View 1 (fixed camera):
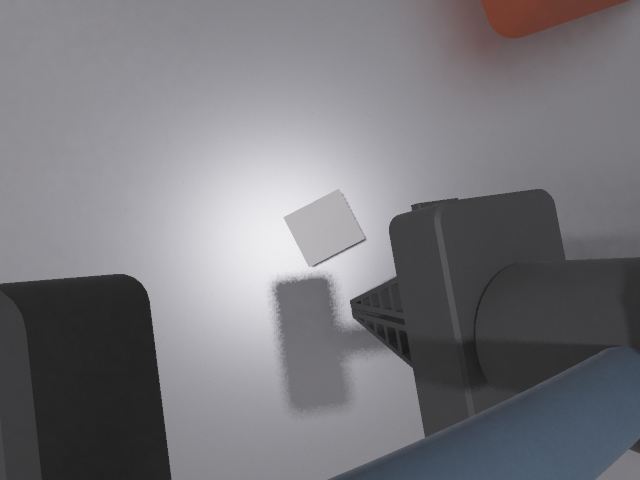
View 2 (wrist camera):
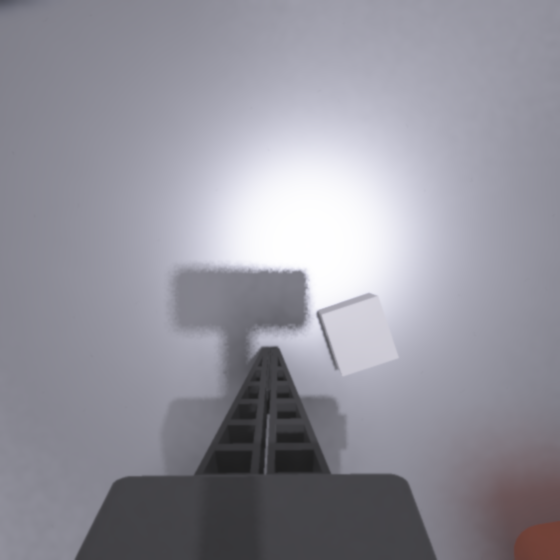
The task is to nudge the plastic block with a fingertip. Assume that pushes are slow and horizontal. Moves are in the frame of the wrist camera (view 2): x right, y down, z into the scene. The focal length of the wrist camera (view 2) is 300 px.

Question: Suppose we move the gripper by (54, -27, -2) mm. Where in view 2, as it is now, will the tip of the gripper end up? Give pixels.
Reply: (359, 317)

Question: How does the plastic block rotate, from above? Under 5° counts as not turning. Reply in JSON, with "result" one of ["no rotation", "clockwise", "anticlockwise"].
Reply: {"result": "clockwise"}
